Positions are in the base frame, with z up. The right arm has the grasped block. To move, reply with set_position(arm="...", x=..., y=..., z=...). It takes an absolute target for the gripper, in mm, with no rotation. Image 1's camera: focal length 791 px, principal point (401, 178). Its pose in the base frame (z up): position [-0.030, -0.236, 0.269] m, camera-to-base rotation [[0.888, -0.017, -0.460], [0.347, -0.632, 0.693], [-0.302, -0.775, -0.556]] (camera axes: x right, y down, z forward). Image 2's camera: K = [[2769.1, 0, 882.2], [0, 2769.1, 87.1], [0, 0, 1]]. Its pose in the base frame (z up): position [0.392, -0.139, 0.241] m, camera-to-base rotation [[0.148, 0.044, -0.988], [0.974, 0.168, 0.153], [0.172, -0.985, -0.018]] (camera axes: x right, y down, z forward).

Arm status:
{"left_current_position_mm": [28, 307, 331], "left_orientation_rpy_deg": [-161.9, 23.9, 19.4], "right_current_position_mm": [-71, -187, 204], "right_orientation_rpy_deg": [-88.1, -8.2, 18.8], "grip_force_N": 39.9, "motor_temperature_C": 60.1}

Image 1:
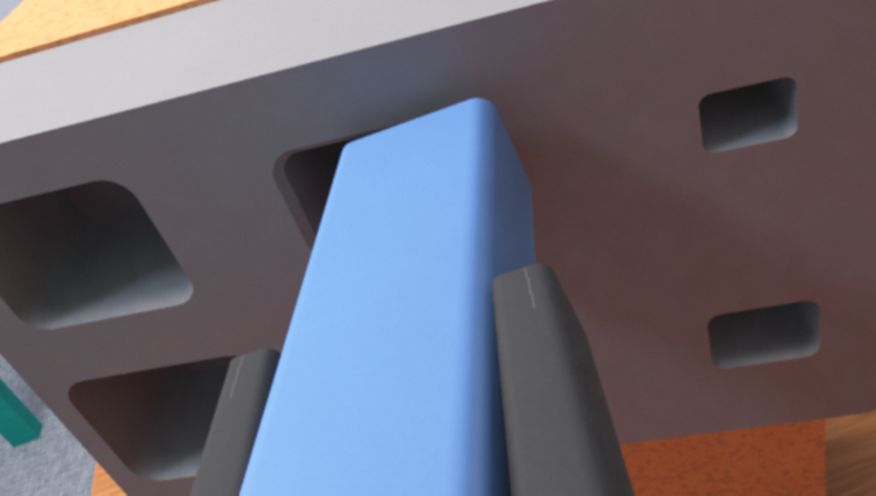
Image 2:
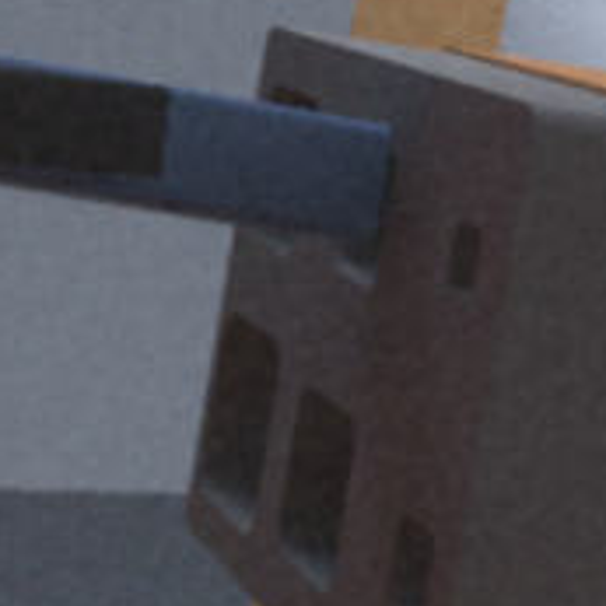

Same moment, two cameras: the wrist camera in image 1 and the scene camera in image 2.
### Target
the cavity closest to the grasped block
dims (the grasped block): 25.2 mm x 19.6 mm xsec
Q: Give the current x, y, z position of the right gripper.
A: [-71, -187, 204]
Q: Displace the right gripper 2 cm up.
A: set_position(arm="right", x=-71, y=-187, z=224)
